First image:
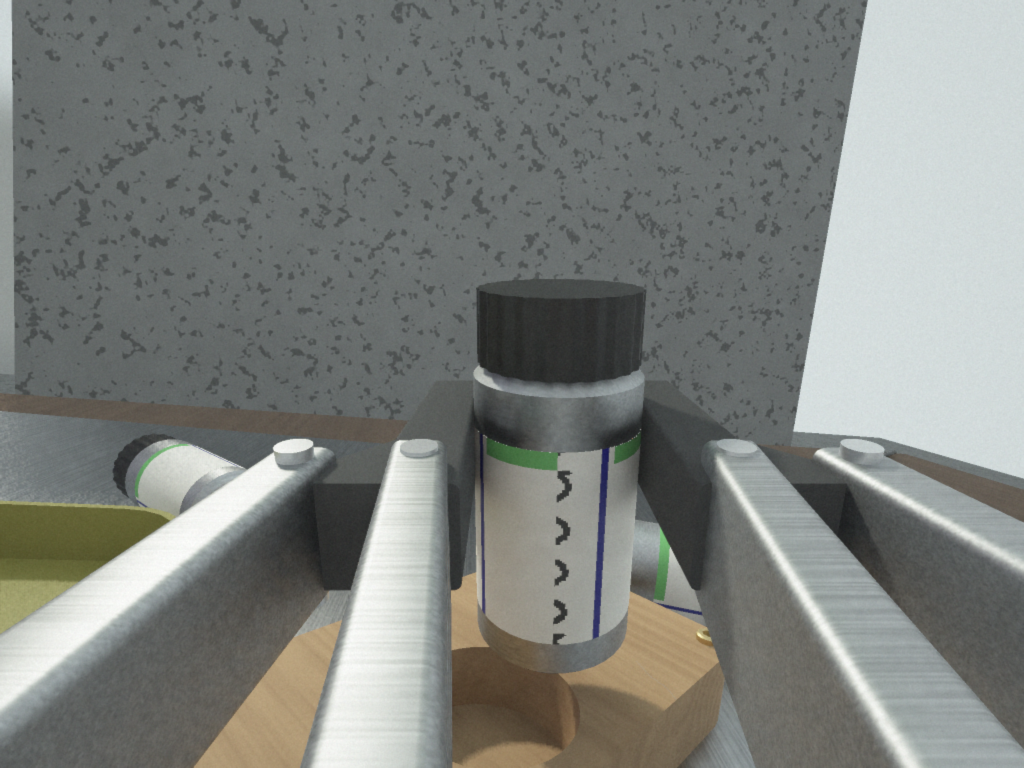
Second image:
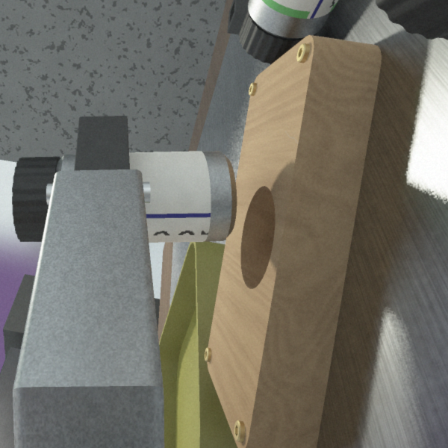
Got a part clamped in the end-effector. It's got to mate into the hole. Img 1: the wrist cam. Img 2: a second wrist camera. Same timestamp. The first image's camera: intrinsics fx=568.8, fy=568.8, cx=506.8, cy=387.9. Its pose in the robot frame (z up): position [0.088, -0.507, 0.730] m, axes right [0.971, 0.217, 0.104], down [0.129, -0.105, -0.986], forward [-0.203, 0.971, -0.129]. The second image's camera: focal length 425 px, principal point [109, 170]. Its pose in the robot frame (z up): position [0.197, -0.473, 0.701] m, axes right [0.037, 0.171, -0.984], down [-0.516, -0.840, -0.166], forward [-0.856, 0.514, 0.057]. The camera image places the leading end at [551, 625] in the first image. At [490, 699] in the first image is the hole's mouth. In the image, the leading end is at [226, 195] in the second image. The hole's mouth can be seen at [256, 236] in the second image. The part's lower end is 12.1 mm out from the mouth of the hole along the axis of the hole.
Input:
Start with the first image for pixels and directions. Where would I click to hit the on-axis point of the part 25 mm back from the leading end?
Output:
[554, 508]

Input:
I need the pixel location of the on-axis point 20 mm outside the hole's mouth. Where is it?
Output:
[502, 597]

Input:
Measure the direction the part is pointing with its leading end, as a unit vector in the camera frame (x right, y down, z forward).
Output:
[0.00, 0.96, 0.29]

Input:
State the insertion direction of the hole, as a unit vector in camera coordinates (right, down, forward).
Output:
[-0.10, 0.99, 0.13]

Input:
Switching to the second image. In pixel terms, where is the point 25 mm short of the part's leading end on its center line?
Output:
[146, 197]

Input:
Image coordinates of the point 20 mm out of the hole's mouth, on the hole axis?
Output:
[193, 225]

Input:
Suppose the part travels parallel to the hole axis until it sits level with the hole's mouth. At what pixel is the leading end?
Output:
[265, 202]

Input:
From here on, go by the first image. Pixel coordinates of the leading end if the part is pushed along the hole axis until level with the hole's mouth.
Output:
[544, 683]

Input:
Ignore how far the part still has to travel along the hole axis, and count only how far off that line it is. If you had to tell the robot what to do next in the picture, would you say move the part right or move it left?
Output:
I'd say move it left.

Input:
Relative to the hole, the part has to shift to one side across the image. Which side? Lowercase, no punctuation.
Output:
left

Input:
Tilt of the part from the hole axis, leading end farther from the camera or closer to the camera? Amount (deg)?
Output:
10 degrees farther

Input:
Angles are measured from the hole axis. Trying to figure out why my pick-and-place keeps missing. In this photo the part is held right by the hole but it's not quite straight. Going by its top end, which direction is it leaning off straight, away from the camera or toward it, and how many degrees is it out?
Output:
Toward the camera, 10°

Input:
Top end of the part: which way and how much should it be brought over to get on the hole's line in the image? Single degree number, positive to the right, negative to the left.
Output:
5°

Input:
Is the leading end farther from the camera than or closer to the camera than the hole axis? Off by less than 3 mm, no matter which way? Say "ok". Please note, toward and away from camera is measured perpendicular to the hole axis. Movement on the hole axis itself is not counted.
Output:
Farther

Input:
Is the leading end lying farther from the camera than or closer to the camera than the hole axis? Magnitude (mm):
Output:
6.9 mm farther

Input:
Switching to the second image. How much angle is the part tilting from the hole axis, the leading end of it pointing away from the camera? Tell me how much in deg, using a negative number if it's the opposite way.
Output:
1
